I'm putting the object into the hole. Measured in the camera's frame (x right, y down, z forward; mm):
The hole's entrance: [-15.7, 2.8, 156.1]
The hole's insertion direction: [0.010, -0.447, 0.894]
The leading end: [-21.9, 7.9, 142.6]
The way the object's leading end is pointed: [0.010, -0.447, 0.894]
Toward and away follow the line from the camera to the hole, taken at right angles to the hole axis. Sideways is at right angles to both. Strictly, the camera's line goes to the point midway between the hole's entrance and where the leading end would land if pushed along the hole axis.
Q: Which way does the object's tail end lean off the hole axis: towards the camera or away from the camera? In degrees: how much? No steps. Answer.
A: 0 deg
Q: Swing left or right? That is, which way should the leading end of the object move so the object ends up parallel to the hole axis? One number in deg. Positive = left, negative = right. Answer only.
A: 0
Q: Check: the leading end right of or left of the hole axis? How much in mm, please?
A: Left, 6 mm
